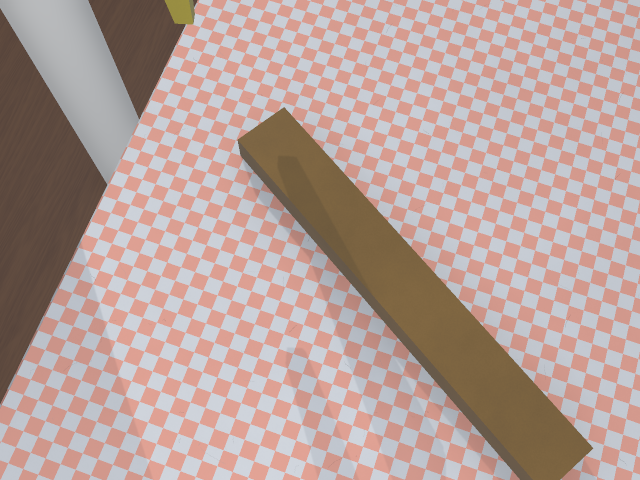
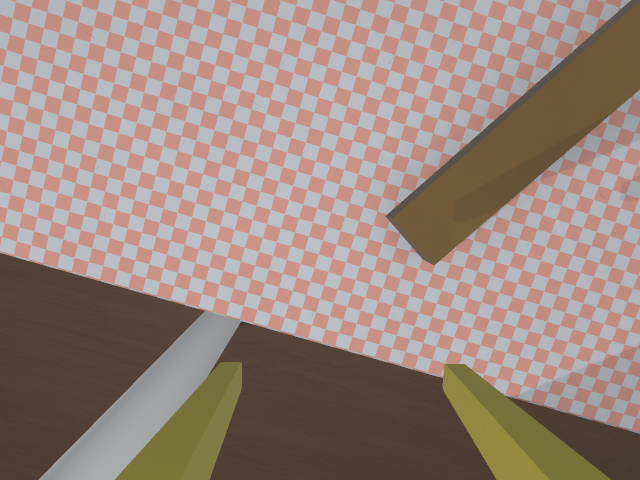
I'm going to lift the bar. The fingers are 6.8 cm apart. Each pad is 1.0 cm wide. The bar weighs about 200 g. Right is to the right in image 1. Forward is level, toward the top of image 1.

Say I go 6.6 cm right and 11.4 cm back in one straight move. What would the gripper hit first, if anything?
Nothing
